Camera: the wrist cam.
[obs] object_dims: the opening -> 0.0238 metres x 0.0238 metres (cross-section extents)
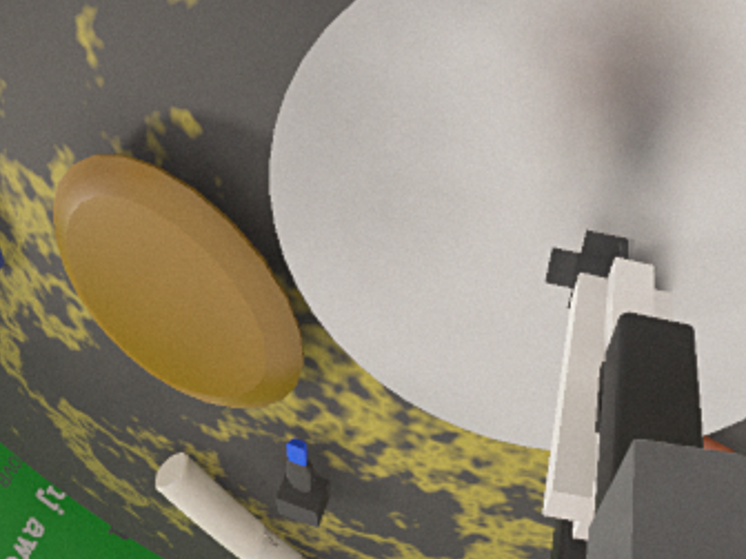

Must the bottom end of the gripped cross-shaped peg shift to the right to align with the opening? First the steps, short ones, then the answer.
Tip at [621, 296], opening at [599, 275]
Gap along the axis ≈ 2.5 mm
Pushed straight in, it lands at [621, 289]
Its miss has a component of 23.3 px to the right
Scale that way ≈ 4.36 px/mm
Offset = 23.3 / 4.36 = 5.3 mm
Answer: No

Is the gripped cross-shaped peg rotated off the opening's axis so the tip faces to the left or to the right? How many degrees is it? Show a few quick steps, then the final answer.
Tip at [621, 296]
10 mm back along its center line: [620, 326]
If it were straight, that would be at [620, 326]
The difference has a component of 0.0 px to the right
At about 4.63 px/mm, that's 0.0 / 4.63 = 0.0 mm
Its tail end leans asin(0.0 / 10) = 0° that way
Answer: 0°

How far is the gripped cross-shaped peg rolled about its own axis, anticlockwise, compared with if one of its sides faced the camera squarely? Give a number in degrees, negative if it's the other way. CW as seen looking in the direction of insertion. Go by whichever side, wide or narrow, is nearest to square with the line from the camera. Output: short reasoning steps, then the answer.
Across its tip, its midline runs from [575, 286] to [666, 306]
Square to the camera, that would run from [574, 294] to [668, 298]
So it's rolled about 13° clockwise
Answer: -13

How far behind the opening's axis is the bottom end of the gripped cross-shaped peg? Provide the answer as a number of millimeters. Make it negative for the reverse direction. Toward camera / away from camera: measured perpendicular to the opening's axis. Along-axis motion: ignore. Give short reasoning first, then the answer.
Tip at [621, 296], opening at [599, 275]
Gap along the axis ≈ 2.5 mm
Pushed straight in, it lands at [621, 289]
Its miss has a component of 12.4 px away from the viewer
Scale that way ≈ 3.32 px/mm
Offset = 12.4 / 3.32 = 3.7 mm
Answer: 3.7

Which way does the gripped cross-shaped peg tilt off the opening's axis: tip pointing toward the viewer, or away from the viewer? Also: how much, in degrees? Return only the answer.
0°

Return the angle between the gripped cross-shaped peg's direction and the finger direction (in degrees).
0

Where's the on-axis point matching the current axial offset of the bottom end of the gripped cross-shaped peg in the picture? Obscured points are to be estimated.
[598, 282]
